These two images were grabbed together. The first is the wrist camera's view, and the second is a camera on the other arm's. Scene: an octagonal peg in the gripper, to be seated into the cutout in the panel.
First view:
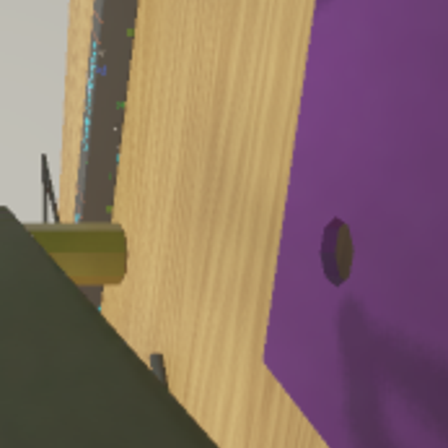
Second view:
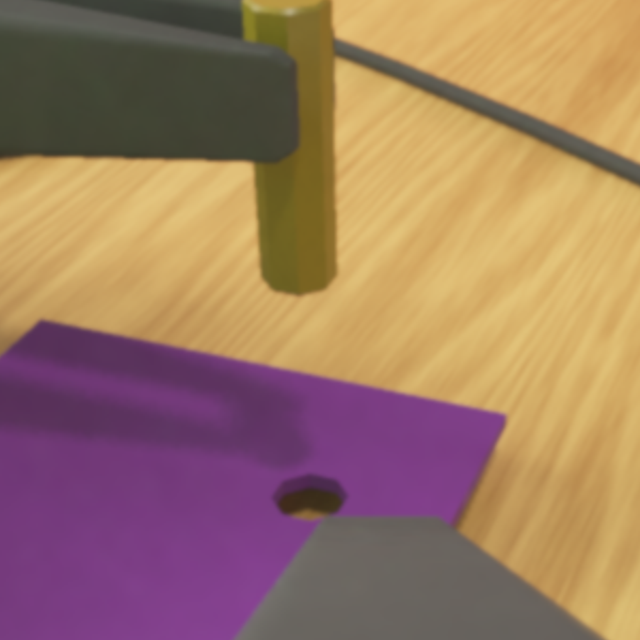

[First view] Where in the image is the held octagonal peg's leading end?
[121, 253]
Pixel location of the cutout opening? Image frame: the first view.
[336, 251]
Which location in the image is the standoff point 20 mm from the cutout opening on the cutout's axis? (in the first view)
[209, 252]
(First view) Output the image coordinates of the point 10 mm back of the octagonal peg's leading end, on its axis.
[57, 254]
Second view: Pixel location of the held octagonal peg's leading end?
[299, 279]
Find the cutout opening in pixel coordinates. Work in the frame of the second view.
[309, 496]
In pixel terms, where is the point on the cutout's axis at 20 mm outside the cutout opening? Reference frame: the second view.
[305, 376]
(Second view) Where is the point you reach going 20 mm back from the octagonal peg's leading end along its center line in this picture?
[292, 118]
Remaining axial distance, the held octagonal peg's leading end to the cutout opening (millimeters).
34 mm
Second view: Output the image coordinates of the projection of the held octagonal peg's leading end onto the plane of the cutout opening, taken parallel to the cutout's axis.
[308, 495]
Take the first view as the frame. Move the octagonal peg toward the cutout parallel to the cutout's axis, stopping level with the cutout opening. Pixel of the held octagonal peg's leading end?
[337, 253]
